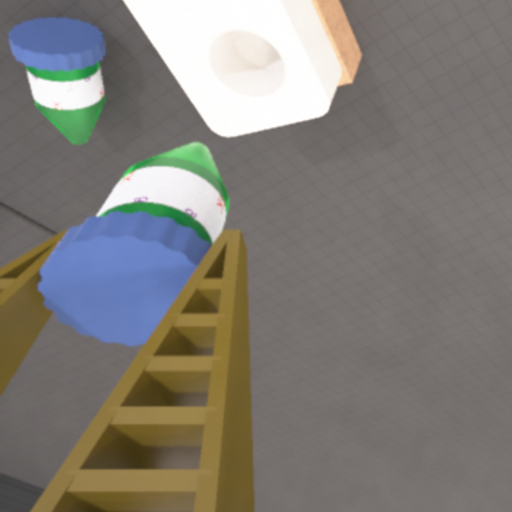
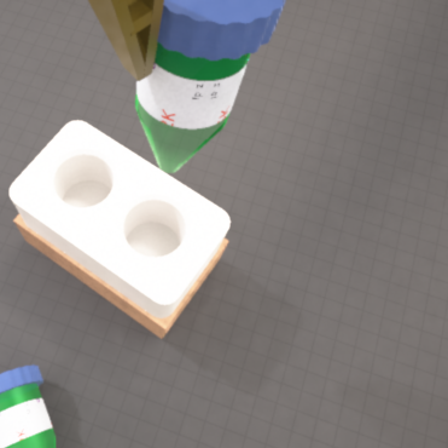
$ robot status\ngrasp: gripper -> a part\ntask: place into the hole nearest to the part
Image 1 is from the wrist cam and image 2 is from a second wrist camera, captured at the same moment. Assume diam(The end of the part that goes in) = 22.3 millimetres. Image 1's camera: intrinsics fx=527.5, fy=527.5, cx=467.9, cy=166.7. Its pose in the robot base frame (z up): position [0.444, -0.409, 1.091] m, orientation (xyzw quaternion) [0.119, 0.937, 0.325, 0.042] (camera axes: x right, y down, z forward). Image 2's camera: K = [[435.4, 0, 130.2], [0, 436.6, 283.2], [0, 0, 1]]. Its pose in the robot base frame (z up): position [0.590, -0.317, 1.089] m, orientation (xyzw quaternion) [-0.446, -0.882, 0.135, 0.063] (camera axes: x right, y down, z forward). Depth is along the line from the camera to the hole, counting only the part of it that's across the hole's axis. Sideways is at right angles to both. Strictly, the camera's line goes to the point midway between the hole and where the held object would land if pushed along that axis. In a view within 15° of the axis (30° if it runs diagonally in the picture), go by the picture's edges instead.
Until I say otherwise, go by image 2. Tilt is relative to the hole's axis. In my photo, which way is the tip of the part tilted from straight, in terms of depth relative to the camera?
Toward the camera
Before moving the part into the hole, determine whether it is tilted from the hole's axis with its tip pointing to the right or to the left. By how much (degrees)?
left, 3.7 deg
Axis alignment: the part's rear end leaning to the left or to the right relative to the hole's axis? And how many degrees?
right, 3.7 deg
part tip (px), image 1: [197, 151]
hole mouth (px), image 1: [245, 67]
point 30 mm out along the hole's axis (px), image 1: [209, 119]
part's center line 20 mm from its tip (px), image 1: [175, 198]
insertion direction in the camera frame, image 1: [0.00, -0.62, 0.79]
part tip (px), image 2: [168, 165]
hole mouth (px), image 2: [154, 226]
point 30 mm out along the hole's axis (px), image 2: [159, 184]
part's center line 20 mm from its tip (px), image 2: [182, 106]
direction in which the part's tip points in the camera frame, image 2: [-0.08, 0.45, 0.89]
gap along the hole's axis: 42.0 mm
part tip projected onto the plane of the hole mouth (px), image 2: [160, 228]
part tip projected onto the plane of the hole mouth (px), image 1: [250, 73]
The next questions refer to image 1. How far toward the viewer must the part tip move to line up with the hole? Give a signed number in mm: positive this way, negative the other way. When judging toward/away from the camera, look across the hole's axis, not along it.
0.8
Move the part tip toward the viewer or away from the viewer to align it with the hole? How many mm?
toward, 0.8 mm
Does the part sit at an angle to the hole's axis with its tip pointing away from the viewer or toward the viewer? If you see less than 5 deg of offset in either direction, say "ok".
away
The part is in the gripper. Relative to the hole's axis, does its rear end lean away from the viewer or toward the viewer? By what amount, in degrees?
toward, 9.9 deg
